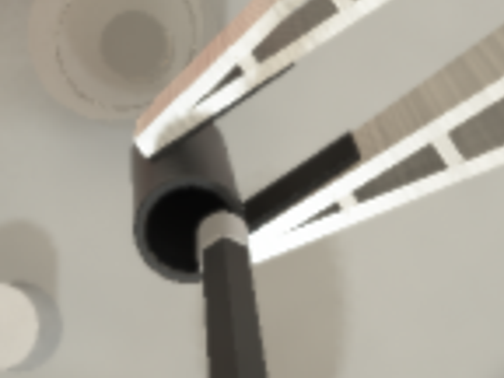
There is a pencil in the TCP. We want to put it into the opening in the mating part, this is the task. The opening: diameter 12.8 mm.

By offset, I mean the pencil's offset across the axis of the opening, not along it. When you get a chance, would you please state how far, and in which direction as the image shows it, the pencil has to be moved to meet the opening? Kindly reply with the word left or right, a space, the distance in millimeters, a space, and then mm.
left 4 mm
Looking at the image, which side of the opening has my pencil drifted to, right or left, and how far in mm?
Right, 4 mm
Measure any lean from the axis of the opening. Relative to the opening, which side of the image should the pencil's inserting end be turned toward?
Left
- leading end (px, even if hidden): [222, 235]
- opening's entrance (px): [190, 230]
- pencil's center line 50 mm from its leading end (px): [235, 352]
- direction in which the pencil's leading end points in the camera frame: [0.03, -0.25, 0.97]
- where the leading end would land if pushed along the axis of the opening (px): [221, 229]
